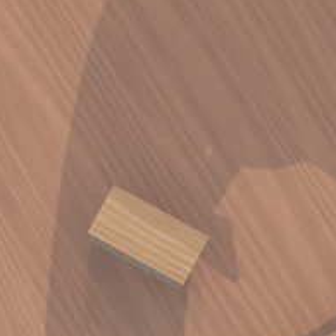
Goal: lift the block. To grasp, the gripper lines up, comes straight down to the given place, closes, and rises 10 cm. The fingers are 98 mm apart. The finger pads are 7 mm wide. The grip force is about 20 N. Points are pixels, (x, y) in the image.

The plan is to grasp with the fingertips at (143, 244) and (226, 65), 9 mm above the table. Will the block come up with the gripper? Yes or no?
No
